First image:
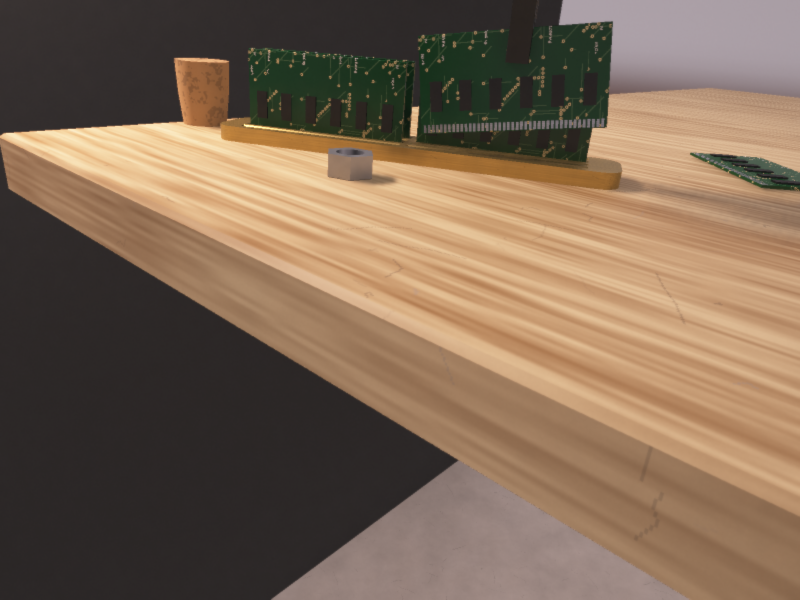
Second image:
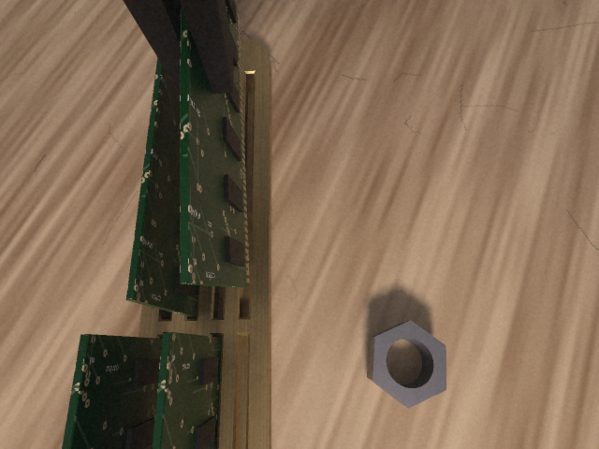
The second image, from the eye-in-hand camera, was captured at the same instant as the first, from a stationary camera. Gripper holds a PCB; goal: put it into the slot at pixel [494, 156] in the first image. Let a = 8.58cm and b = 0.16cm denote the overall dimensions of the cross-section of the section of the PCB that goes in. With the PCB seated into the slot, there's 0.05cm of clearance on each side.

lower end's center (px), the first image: (510, 130)
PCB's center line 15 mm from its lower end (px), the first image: (511, 97)
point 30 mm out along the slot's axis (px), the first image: (502, 90)
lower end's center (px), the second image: (242, 142)
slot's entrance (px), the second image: (247, 180)
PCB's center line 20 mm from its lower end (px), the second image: (222, 108)
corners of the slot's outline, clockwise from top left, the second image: (246, 74), (253, 74), (248, 313), (238, 313)
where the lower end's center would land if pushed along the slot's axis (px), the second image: (248, 162)
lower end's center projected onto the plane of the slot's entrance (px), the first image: (507, 157)
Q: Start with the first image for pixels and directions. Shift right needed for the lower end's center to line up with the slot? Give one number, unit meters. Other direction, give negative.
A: -0.0063
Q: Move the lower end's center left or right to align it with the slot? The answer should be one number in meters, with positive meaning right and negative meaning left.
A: -0.0063
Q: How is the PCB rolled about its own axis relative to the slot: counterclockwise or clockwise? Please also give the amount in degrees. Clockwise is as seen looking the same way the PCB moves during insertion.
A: 2° counterclockwise
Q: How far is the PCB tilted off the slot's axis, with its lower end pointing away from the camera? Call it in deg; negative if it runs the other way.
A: -5
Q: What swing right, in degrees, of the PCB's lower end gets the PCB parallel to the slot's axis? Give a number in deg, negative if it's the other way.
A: -8
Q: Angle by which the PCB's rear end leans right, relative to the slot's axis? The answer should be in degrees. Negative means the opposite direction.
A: -8
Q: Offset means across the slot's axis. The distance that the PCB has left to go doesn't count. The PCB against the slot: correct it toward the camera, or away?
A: away
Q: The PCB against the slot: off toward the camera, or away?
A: toward the camera
